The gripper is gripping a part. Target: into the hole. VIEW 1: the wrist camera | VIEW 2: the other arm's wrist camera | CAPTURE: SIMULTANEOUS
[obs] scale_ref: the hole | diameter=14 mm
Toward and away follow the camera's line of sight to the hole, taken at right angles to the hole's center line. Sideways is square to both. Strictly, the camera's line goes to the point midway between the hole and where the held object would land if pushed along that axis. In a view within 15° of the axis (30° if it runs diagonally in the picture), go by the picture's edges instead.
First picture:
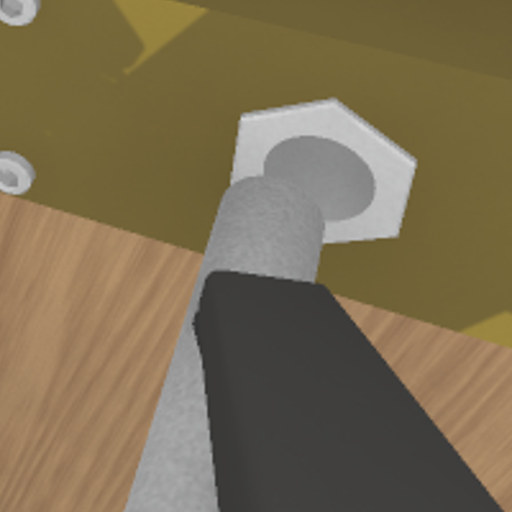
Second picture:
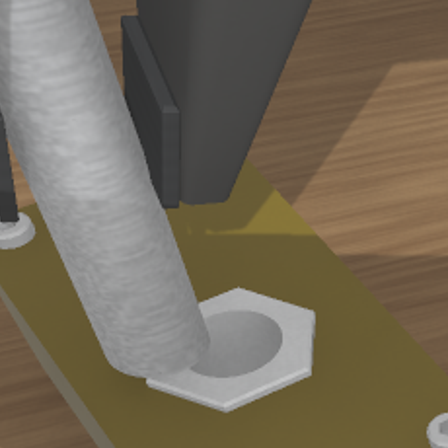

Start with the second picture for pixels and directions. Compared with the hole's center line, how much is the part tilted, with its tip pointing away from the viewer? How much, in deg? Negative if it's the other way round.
0
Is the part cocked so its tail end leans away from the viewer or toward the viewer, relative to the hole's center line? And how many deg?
0°
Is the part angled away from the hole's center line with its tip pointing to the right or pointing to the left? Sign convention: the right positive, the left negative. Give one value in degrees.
-3
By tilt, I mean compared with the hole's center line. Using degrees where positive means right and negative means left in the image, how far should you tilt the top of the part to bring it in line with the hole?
-3°
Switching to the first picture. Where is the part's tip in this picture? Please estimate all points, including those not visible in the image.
(271, 217)
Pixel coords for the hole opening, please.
(318, 179)
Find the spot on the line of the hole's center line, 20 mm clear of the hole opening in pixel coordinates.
(292, 298)
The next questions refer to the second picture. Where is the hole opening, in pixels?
(231, 343)
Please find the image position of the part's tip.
(158, 344)
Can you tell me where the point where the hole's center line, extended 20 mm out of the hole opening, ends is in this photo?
(178, 219)
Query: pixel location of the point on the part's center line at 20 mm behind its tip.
(106, 216)
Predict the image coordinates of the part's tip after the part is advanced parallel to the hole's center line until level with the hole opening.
(159, 347)
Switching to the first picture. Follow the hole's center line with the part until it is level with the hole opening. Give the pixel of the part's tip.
(272, 214)
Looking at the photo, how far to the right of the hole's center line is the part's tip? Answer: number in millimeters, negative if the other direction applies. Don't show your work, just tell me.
-4.5
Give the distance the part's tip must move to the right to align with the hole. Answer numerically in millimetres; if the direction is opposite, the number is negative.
4.5
